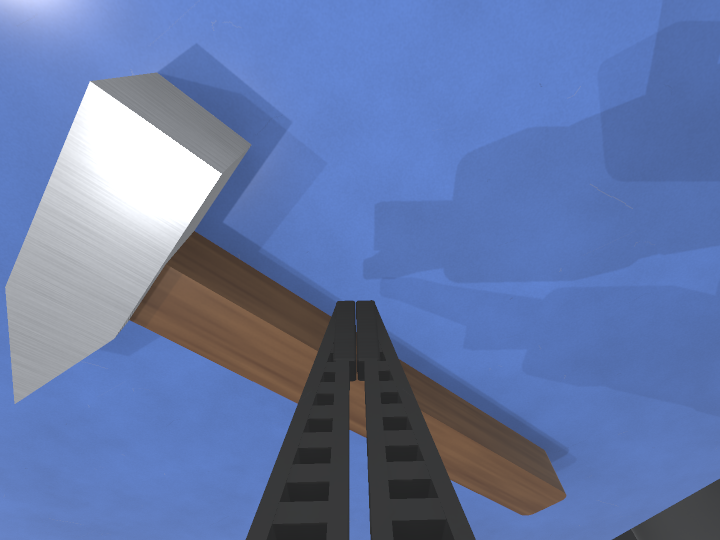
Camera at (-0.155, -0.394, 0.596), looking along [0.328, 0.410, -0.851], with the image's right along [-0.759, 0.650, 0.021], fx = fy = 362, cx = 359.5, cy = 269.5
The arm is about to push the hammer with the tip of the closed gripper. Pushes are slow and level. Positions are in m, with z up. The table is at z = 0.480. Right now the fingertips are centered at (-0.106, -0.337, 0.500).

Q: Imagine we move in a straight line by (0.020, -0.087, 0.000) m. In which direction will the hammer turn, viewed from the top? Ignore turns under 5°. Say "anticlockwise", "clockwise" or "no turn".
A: anticlockwise
